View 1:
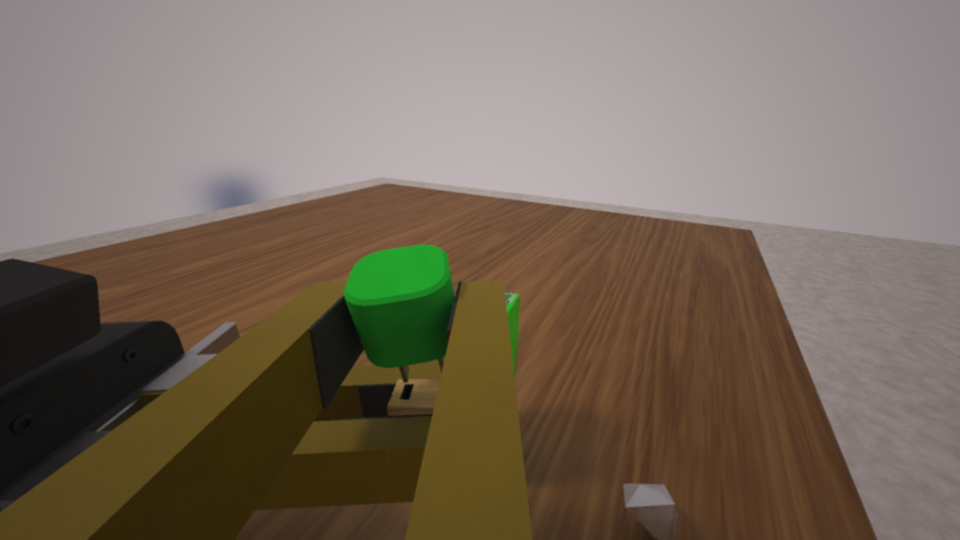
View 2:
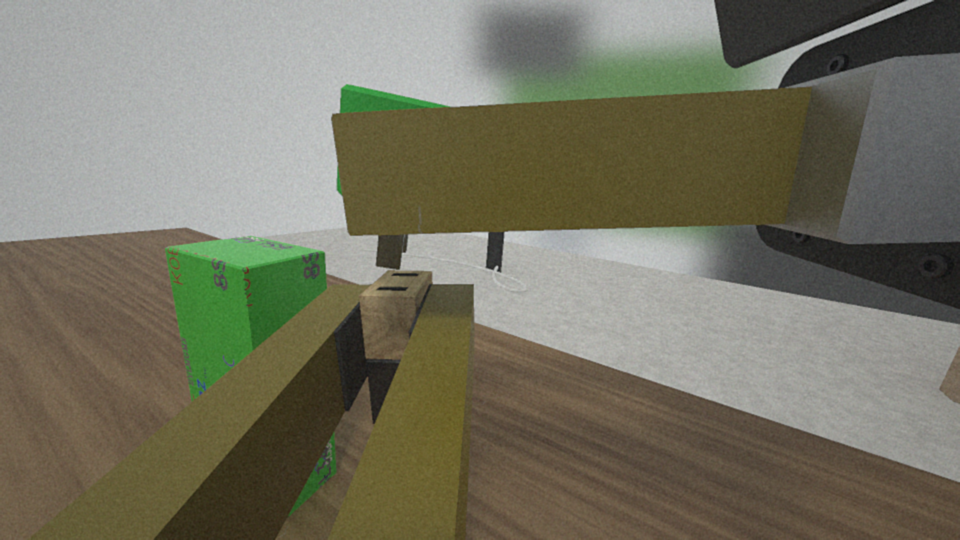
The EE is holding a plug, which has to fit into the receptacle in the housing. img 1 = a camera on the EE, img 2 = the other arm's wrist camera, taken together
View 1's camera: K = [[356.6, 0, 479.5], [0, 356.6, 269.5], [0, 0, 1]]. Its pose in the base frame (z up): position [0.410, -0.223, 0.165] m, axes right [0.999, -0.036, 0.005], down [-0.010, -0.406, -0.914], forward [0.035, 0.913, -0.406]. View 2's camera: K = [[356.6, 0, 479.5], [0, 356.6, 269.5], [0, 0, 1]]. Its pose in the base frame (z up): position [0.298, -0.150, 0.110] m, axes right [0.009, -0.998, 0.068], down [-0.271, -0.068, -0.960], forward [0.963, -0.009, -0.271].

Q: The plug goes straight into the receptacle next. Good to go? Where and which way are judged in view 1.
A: No. Tilt the plug's rear end 8 degrees to the right and 11 degrees further from the camera, pivoting on its leading end. Turn it 8 degrees clockwise, as seen from its rear end. Shift the plug 1.6 mm nearer to the camera. Then slide it straight in.
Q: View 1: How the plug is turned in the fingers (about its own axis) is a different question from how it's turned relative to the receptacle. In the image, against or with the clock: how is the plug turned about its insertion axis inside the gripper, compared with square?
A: against the clock
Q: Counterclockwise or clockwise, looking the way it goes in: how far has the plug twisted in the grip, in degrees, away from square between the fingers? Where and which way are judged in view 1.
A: counterclockwise, 9 degrees
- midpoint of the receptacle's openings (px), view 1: (425, 391)
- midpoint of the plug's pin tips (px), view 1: (425, 372)
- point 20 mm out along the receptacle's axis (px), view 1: (421, 340)
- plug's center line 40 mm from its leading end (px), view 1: (398, 273)
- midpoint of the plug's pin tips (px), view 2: (391, 259)
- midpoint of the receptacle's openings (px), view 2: (399, 281)
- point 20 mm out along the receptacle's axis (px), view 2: (394, 210)
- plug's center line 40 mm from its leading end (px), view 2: (409, 105)
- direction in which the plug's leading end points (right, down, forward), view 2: [-0.20, 0.91, 0.38]
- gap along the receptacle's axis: 6.5 mm
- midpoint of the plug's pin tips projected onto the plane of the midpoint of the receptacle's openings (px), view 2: (393, 281)
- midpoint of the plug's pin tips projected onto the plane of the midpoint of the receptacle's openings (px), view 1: (426, 388)
